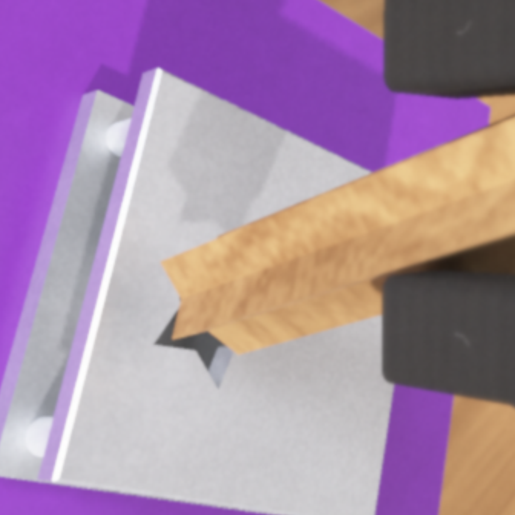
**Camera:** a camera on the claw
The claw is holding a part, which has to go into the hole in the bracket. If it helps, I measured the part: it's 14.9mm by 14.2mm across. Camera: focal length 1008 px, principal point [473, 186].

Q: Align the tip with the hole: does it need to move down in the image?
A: yes
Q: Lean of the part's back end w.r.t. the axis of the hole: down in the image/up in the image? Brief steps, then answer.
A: Tip at [211, 296]
30 mm back along its center line: [381, 236]
If it were straight, that would be at [387, 277]
The difference has a component of 41.3 px up in the image
At about 9.81 px/mm, that's 41.3 / 9.81 = 4.2 mm
Its back end leans asin(4.2 / 30) = 8° that way, so its tip points down in the image
Answer: up
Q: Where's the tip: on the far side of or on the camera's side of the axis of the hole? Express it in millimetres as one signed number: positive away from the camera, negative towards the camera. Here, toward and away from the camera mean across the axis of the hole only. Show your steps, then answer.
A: Tip at [211, 296], hole at [214, 315]
Gap along the axis ≈ 10.8 mm
Pushed straight in, it lands at [161, 301]
Its miss has a component of 52.2 px towards the camera
Scale that way ≈ 6.62 px/mm
Offset = 52.2 / 6.62 = 7.9 mm
Answer: -7.9
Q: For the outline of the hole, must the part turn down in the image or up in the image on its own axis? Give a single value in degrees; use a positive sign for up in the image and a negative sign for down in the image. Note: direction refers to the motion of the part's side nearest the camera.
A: 20
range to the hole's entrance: 14.0 cm
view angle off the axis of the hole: 35 degrees
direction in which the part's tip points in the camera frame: [-0.74, 0.27, 0.62]
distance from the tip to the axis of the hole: 8.3 mm
